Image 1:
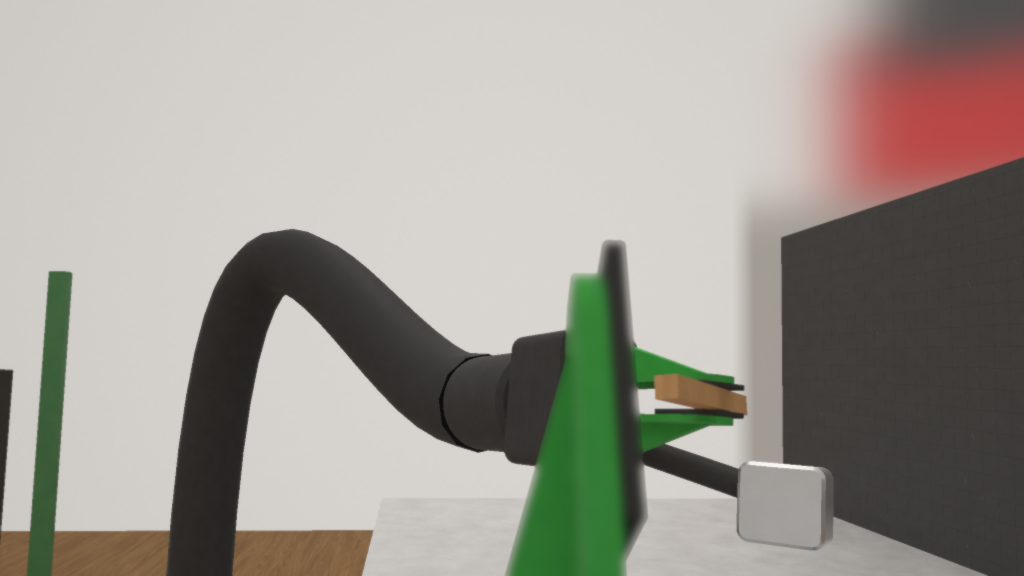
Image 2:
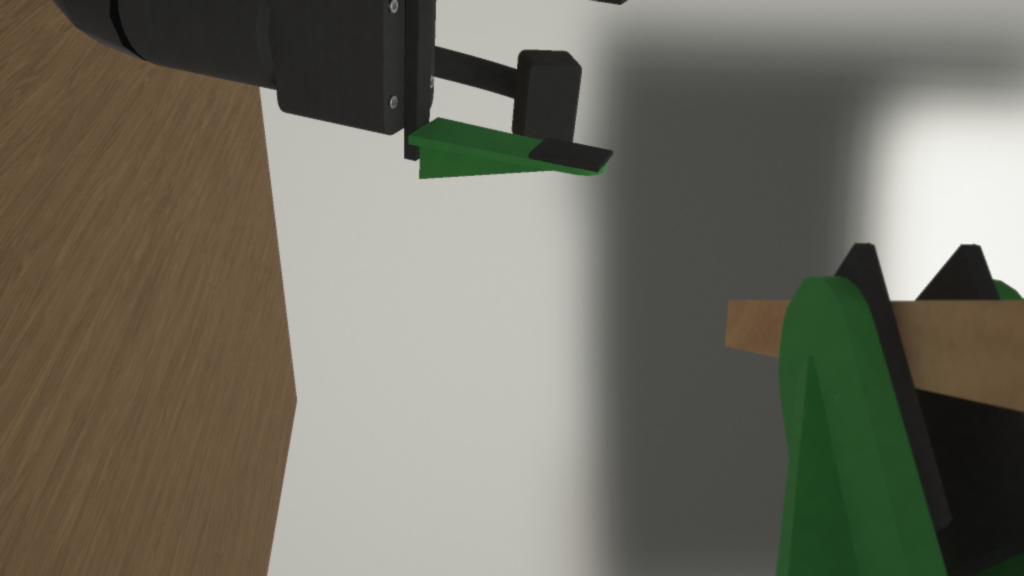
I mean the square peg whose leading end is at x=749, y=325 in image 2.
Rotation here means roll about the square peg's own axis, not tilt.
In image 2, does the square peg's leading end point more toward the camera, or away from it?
away

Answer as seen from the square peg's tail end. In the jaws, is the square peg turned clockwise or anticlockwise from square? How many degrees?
clockwise, 4.9°
